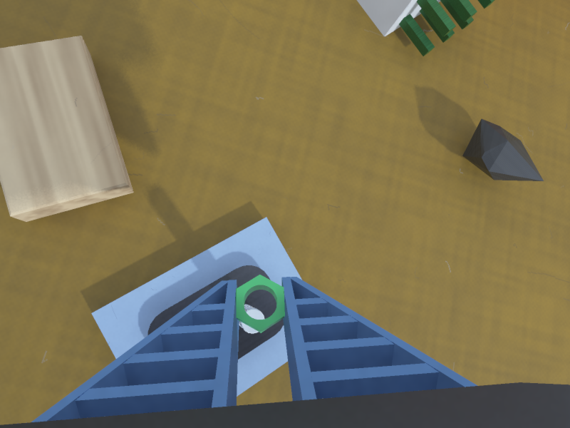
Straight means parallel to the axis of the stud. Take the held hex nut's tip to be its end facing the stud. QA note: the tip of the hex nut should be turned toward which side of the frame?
Left
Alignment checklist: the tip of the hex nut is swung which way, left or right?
right
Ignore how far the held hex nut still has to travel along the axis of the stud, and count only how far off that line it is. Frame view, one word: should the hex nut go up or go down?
down
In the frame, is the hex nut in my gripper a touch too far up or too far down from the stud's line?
up
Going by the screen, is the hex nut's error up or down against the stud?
The error is up on the screen.
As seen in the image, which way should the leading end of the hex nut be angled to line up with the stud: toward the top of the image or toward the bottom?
top
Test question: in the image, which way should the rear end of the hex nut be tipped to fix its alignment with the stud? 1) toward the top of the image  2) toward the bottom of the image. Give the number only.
2
